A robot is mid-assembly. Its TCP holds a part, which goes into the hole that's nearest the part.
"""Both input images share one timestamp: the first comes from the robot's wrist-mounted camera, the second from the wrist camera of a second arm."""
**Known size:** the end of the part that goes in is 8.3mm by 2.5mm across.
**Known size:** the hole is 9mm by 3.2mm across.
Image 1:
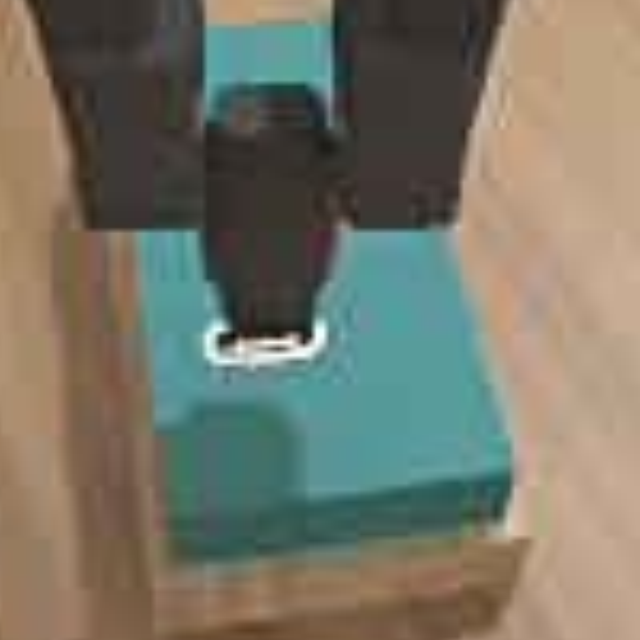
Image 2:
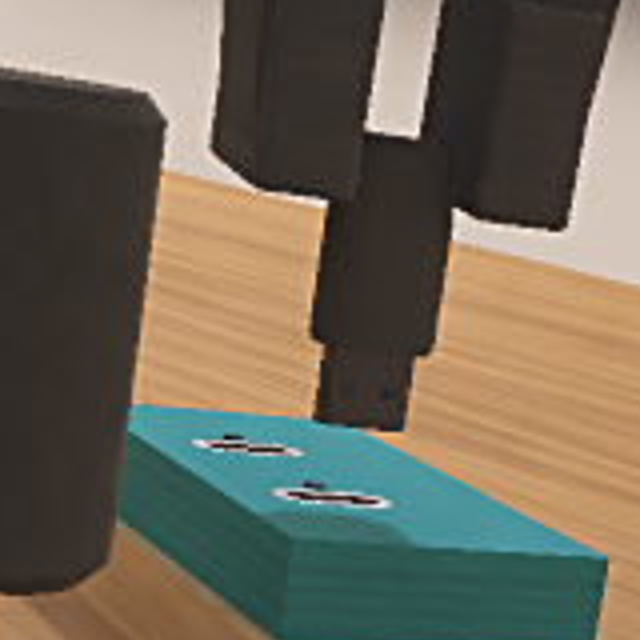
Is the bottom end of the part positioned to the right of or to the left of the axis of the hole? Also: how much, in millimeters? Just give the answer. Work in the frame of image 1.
Right, 0.4 mm

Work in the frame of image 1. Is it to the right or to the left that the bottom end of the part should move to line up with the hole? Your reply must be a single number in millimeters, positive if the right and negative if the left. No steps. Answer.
-0.4

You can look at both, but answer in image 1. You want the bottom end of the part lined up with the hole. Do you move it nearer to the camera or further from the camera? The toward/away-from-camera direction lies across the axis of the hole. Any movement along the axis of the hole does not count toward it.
Further

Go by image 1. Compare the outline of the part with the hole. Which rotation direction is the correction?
Counterclockwise

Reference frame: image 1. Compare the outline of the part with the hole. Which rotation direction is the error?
Clockwise

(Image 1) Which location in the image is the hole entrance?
(264, 338)

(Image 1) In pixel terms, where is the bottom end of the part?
(268, 317)

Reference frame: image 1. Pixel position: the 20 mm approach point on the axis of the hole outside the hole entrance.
(263, 188)

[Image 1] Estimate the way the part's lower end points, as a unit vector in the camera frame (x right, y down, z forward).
[0.00, 0.71, 0.70]

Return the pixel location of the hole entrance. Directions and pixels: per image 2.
(333, 498)

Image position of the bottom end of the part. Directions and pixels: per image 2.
(358, 426)

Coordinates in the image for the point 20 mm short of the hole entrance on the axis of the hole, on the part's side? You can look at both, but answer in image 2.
(366, 275)

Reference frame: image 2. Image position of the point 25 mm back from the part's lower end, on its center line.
(402, 137)

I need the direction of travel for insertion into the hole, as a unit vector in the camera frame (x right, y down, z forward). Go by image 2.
[-0.16, 0.96, 0.23]

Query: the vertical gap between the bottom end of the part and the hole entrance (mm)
7.2 mm

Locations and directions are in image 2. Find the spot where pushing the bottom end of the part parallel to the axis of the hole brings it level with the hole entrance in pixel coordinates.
(345, 506)

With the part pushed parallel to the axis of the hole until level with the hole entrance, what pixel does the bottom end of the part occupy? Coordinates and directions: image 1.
(268, 367)
